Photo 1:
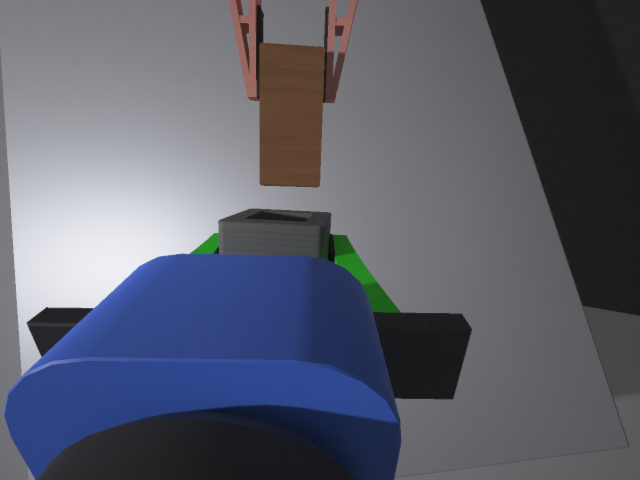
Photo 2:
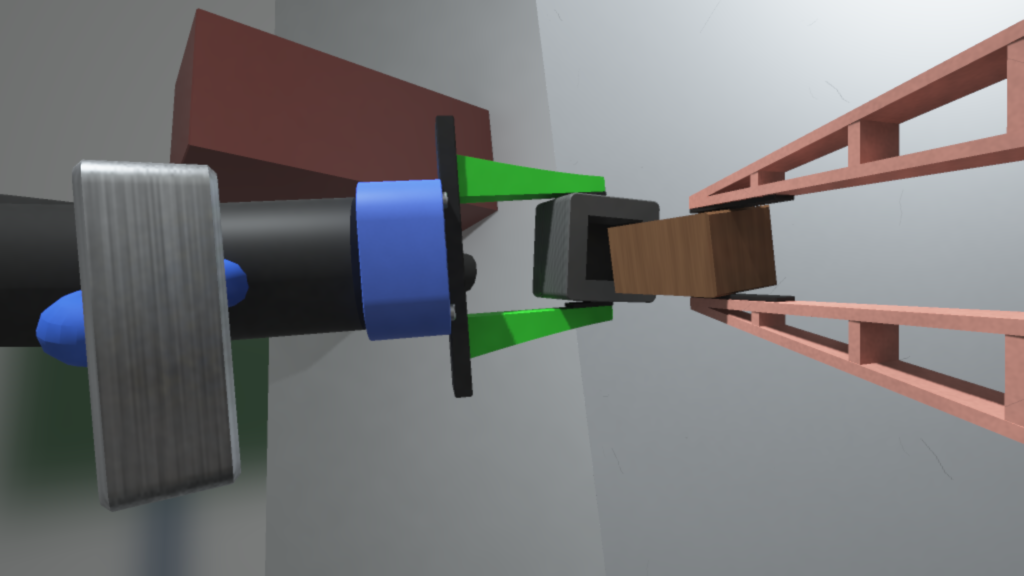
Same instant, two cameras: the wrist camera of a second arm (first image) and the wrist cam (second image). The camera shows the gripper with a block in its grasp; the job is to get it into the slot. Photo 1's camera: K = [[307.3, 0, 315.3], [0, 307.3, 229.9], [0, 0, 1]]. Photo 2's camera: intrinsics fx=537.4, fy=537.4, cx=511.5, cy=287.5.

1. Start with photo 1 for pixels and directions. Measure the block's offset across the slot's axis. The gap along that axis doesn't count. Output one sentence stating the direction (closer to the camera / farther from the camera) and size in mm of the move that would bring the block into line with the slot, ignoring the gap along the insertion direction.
Move it 1.0 mm closer to the camera.

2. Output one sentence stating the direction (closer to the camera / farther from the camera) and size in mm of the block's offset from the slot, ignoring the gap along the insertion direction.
The block is 1.0 mm farther from the camera.

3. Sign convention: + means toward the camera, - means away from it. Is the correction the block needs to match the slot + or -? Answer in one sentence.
The correction is +.

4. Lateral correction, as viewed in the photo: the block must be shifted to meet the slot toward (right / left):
Left

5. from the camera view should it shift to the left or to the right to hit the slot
to the left
